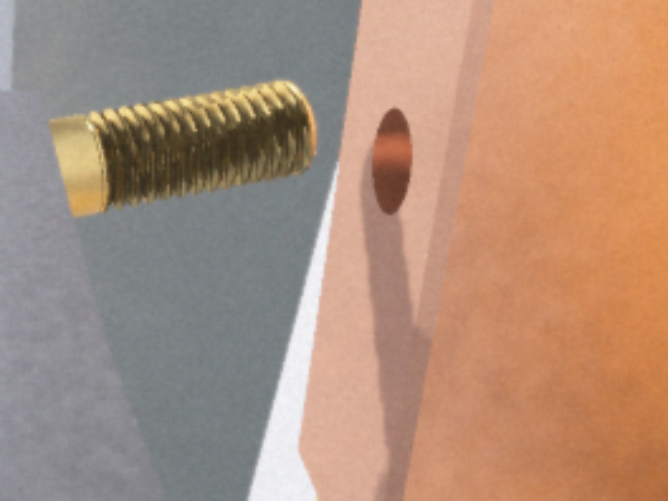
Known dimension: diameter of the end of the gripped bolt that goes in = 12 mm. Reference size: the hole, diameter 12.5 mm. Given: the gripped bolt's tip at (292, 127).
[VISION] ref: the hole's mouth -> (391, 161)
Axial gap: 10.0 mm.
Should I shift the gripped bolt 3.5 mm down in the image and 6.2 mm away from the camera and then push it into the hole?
Not yet. That move goes the wrong way. Swing the gripped bolt's tail end 12 degrees up in the image and 13 degrees away from the camera, pivoting on its tip. Move the gripped bolt 3.5 mm down in the image and 6.2 mm towards the camera. Then slide it straight in.

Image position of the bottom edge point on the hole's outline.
(388, 214)

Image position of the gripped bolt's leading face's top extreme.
(286, 80)

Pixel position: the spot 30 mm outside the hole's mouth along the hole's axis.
(133, 148)

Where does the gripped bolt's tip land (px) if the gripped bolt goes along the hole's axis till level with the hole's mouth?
(374, 131)

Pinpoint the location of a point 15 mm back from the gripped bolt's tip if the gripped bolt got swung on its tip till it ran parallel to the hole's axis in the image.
(170, 121)

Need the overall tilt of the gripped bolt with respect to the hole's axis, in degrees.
18
